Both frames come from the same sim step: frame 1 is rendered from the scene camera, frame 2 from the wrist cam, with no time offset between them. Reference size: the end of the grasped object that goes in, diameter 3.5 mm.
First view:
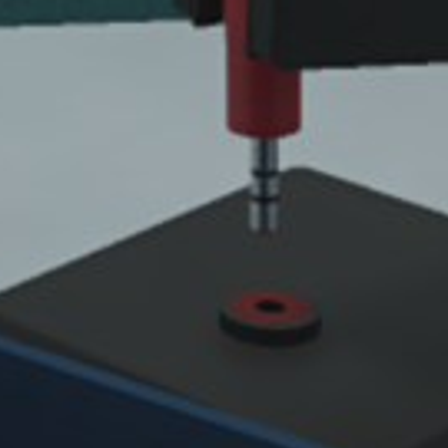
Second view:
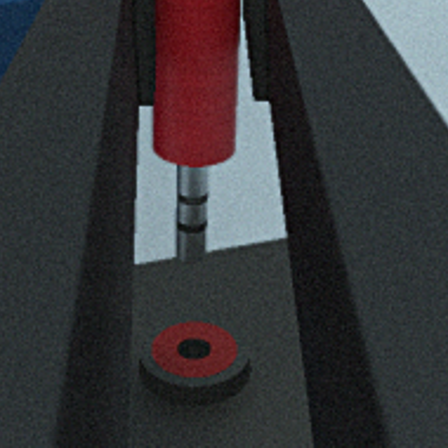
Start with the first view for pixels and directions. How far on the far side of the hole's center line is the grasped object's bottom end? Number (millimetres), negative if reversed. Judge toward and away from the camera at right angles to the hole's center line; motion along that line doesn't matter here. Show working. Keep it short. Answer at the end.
The first view: bottom at [265, 230], hole at [270, 307]
The second view: bottom at [190, 258], hole at [194, 349]
Let g be the gap along the axis, d the offset away from the first view's camera, and s the offset to the right in the first view
s ≈ -1.0 mm
In the first view it looks 9.6 mm out along the axis: 0.91 g + 0.42 d = 9.6
In the second view it looks -0.2 mm across the axis (right is positive): 0.8 d - 0.6 s = -0.2
Solving: g = 11.0 mm, d = -1.0 mm
So: -1.0
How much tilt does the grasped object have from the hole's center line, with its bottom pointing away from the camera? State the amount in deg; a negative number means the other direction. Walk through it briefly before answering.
Bottom at [265, 230]
20 mm back along its center line: [263, 81]
If it were straight, that would be at [270, 82]
The difference has a component of 1.4 px away from the camera
At about 2.86 px/mm, that's 1.4 / 2.86 = 0.5 mm
Its top leans asin(0.5 / 20) = 1° that way, so its bottom points towards the camera
So: -1
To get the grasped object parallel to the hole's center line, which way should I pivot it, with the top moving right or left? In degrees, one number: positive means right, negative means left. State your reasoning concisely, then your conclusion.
Bottom at [265, 230]
20 mm back along its center line: [263, 81]
If it were straight, that would be at [270, 82]
The difference has a component of 6.7 px left
At about 8.27 px/mm, that's 6.7 / 8.27 = 0.8 mm
Its top leans asin(0.8 / 20) = 2° that way, so its bottom points right
So: +2
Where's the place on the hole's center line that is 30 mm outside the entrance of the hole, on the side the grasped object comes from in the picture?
[278, 88]
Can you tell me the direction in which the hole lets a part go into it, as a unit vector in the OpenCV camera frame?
[0.04, 0.96, 0.28]
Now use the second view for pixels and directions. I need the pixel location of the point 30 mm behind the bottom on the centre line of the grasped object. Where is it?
[197, 11]
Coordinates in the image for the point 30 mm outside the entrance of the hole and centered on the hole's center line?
[189, 113]
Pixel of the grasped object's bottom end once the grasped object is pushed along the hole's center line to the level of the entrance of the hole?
[192, 341]
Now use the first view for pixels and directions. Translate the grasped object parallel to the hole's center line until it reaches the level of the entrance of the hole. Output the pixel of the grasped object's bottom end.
[262, 309]
